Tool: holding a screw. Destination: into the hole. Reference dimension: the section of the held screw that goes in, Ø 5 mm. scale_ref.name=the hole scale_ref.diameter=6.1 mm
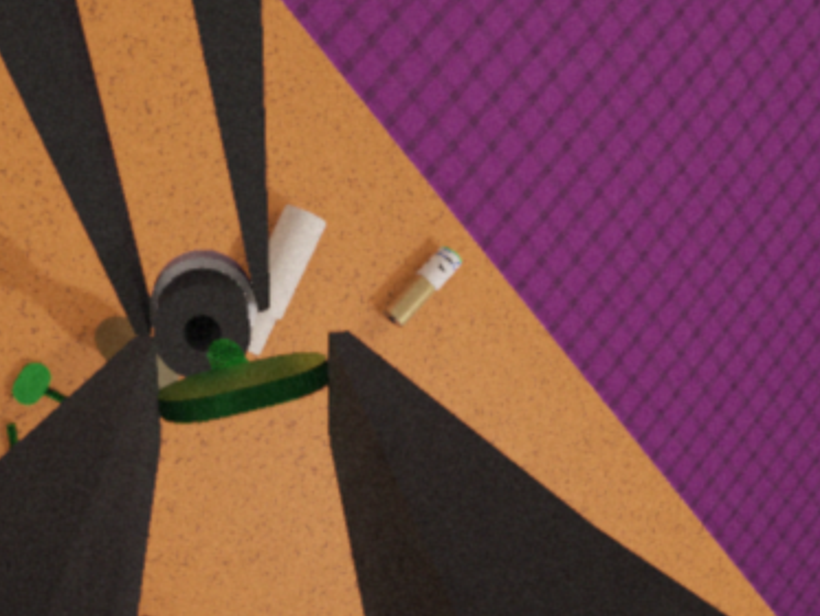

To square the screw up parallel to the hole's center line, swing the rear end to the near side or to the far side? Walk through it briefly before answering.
Tip at [224, 354]
30 mm back along its center line: [249, 395]
If it were straight, that would be at [229, 432]
The difference has a component of 35.1 px to the near side
At about 8.22 px/mm, that's 35.1 / 8.22 = 4.3 mm
Its rear end leans asin(4.3 / 30) = 8° that way, so its tip points to the far side
So: Far side
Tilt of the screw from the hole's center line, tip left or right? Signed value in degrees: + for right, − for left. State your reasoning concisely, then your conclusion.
Tip at [224, 354]
30 mm back along its center line: [249, 395]
If it were straight, that would be at [229, 432]
The difference has a component of 20.8 px right
At about 8.72 px/mm, that's 20.8 / 8.72 = 2.4 mm
Its rear end leans asin(2.4 / 30) = 5° that way, so its tip points left
So: -5
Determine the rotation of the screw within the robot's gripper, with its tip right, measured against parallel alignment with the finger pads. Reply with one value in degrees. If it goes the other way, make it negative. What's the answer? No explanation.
-6
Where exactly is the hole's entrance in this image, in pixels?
[202, 333]
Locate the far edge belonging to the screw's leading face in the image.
[224, 370]
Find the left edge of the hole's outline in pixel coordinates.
[183, 333]
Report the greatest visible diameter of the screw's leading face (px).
32
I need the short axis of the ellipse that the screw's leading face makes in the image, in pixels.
32
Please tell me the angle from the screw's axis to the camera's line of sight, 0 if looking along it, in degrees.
11
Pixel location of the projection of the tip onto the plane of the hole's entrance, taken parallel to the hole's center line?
[222, 335]
